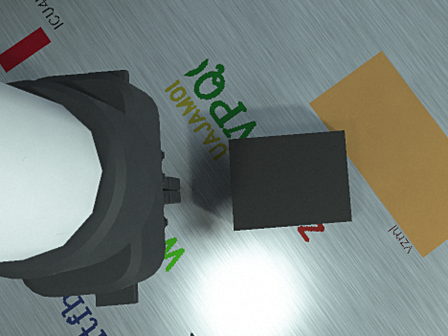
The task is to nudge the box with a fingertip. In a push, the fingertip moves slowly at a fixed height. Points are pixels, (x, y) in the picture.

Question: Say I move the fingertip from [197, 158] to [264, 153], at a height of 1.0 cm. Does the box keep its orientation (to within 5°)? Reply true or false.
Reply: false

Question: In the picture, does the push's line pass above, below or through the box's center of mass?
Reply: Above it

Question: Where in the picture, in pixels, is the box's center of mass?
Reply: [291, 181]

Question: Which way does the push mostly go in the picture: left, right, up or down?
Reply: right
